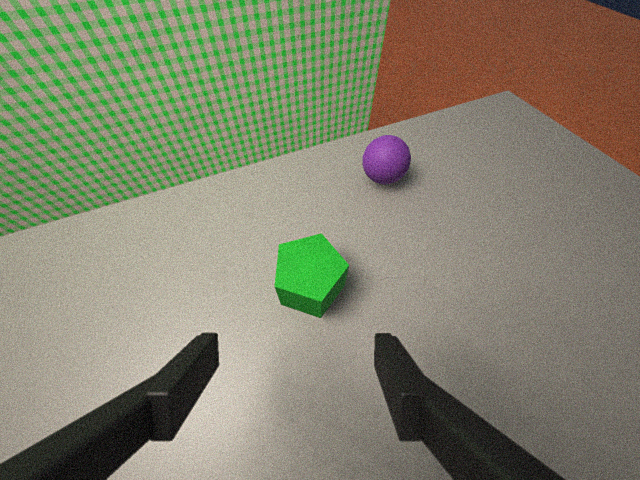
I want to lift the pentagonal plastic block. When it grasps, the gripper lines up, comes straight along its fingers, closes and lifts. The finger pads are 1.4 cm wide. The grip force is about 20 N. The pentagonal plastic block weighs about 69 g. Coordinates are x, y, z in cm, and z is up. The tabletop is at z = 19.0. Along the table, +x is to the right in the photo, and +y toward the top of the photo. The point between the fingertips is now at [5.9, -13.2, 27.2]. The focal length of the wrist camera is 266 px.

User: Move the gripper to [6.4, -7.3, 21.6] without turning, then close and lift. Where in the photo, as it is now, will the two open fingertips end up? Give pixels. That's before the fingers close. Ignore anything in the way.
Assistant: [265, 278] and [358, 279]

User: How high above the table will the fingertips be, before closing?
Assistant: 2.6 cm

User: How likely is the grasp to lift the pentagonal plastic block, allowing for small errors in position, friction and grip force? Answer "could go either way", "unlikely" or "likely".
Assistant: likely
